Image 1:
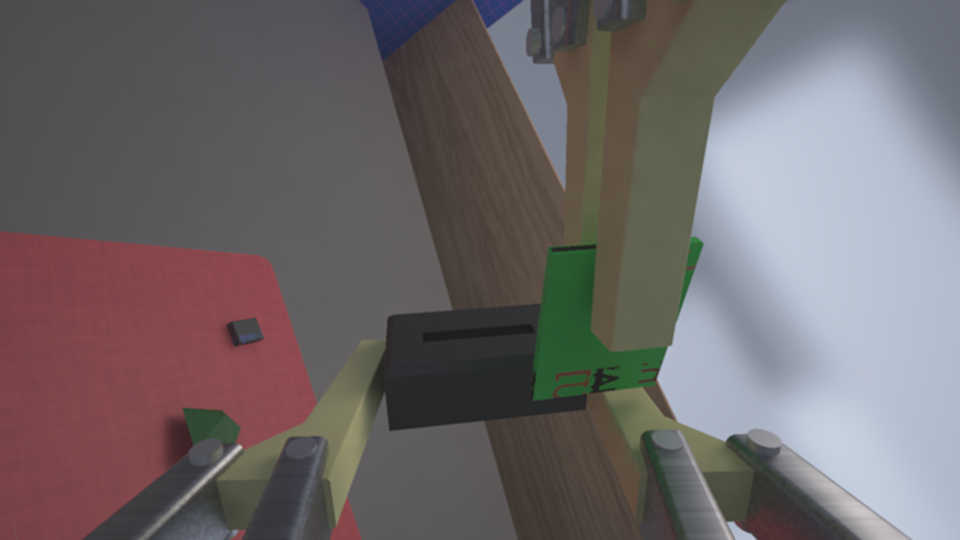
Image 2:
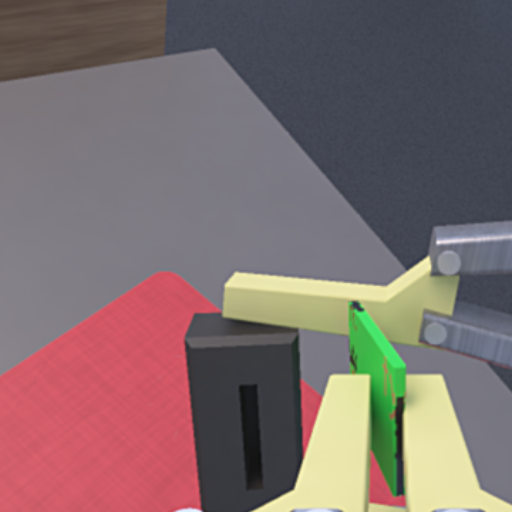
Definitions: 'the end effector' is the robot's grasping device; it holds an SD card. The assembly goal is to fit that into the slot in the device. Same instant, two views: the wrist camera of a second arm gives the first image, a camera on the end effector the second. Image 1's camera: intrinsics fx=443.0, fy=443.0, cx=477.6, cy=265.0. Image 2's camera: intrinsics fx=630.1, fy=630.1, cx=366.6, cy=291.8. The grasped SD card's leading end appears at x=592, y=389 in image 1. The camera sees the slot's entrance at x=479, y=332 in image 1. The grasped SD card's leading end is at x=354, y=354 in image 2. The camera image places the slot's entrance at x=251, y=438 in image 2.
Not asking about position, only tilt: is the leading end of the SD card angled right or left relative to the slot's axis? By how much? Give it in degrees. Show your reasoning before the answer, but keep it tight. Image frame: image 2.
Leading end at x=354, y=354
30 mm back along its center line: x=396, y=428
If it were straight, that would be at x=371, y=429
The difference has a component of 24.5 px right
At about 6.06 px/mm, that's 24.5 / 6.06 = 4.0 mm
Its back end leans asin(4.0 / 30) = 8° that way, so its leading end points left
Answer: Left, 8 deg
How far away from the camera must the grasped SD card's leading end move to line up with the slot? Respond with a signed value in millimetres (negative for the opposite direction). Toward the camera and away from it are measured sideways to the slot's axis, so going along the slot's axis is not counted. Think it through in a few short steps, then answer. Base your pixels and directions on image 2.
Image 2: leading end at x=354, y=354, slot at x=251, y=438
Image 1: leading end at x=592, y=389, slot at x=479, y=332
Let g be the gap along the axis, d the offset away from image 2's camera, and s the offset to the right in image 2
s ≈ 22.2 mm
In image 2 it looks -18.4 mm out along the axis: 0.52 g + 0.84 d - 0.13 s = -18.4
In image 1 it looks -10.5 mm out along the axis: 0.83 g - 0.09 d - 0.56 s = -10.5
Solving: g = 0.3 mm, d = -18.7 mm
Answer: 18.7
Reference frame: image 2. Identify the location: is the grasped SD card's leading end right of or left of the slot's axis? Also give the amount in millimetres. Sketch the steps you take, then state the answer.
Leading end at x=354, y=354, slot at x=251, y=438
Gap along the axis ≈ 0.4 mm
Pushed straight in, it lands at x=354, y=354
Its miss has a component of 105.7 px right
Scale that way ≈ 4.76 px/mm
Offset = 105.7 / 4.76 = 22.2 mm
Answer: Right, 22.2 mm
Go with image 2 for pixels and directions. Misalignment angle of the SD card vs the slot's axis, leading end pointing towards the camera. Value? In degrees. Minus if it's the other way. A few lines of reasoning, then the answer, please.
Leading end at x=354, y=354
30 mm back along its center line: x=396, y=428
If it were straight, that would be at x=371, y=429
The difference has a component of 0.8 px away from the camera
At about 5.38 px/mm, that's 0.8 / 5.38 = 0.1 mm
Its back end leans asin(0.1 / 30) = 0° that way
Answer: 0
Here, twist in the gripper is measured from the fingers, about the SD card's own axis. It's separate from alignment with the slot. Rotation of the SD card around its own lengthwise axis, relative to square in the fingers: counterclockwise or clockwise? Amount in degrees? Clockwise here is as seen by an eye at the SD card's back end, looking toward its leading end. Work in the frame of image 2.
0 deg
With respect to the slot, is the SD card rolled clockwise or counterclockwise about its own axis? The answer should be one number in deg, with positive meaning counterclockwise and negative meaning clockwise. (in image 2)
1
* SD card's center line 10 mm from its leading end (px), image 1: x=602, y=351
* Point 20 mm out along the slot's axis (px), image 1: x=479, y=253
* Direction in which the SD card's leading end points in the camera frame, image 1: [-0.02, 0.83, 0.55]
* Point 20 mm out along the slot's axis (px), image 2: x=245, y=496
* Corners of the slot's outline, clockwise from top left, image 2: x=238, y=385, x=257, y=384, x=263, y=489, x=246, y=490
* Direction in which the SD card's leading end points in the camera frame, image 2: [-0.25, -0.31, 0.92]
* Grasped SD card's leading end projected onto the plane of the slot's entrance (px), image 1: x=592, y=390
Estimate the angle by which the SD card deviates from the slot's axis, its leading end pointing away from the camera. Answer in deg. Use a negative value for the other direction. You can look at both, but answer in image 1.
7
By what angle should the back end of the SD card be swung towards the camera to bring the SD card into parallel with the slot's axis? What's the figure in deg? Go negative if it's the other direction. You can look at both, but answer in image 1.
-7
